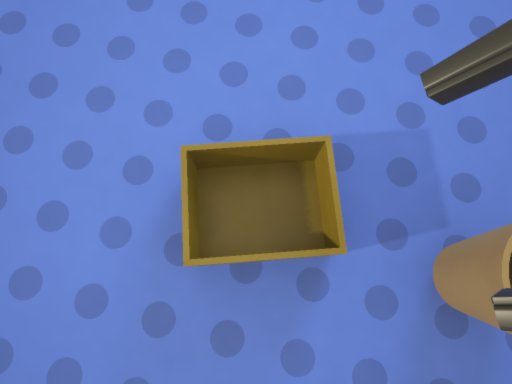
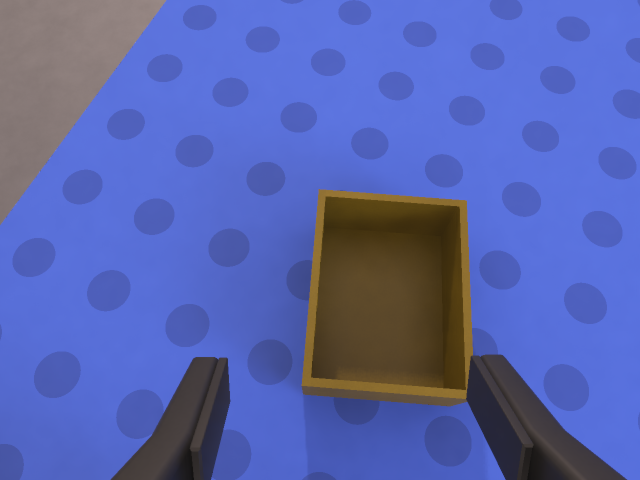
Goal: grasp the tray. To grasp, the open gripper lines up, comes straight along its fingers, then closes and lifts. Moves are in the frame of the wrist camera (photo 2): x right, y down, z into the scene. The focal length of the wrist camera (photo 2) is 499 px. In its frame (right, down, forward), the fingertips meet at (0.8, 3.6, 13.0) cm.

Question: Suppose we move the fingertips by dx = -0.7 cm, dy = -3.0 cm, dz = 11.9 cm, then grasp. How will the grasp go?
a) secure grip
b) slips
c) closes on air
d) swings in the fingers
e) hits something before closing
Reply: c

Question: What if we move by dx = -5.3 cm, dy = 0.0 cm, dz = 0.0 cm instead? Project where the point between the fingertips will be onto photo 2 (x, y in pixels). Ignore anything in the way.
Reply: (145, 378)
